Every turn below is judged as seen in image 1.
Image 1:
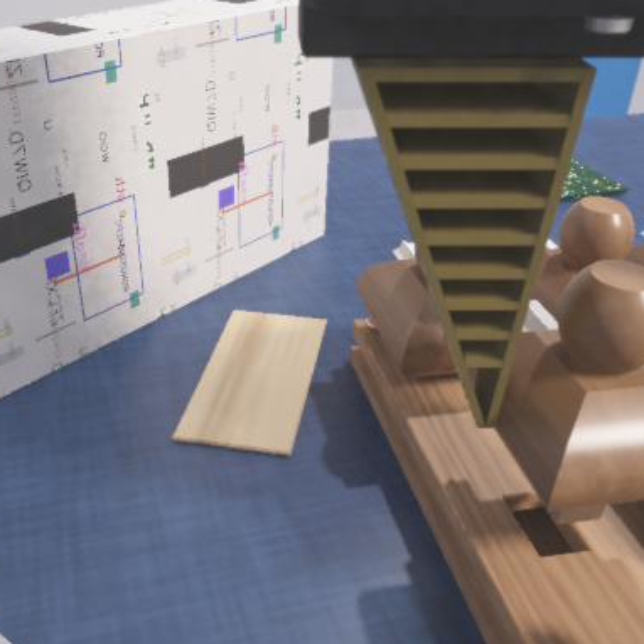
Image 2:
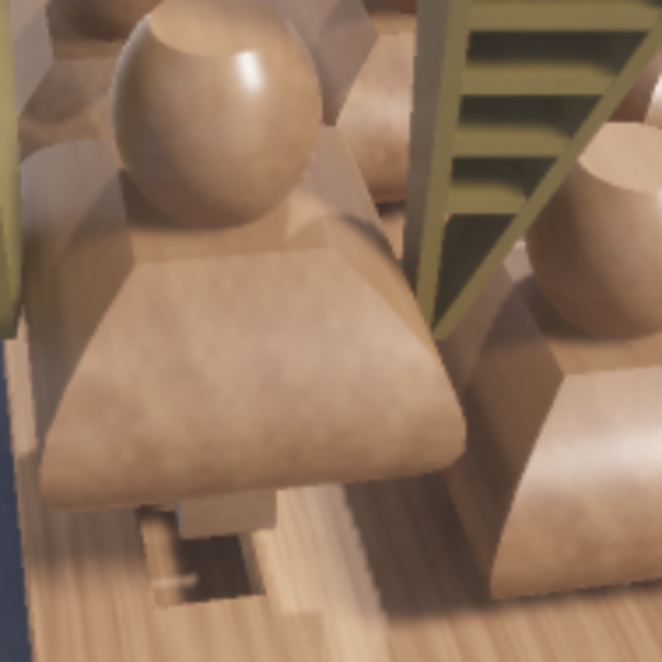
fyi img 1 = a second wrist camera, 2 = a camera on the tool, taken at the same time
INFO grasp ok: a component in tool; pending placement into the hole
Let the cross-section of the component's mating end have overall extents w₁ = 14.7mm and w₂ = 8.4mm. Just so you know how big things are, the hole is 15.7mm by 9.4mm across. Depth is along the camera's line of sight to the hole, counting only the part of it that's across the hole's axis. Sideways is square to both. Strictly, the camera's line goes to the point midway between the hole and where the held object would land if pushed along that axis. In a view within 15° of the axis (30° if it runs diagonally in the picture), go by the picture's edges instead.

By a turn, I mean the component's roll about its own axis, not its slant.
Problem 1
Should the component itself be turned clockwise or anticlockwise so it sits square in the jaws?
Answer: clockwise

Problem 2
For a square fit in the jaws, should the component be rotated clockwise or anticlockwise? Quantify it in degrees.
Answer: 9° clockwise
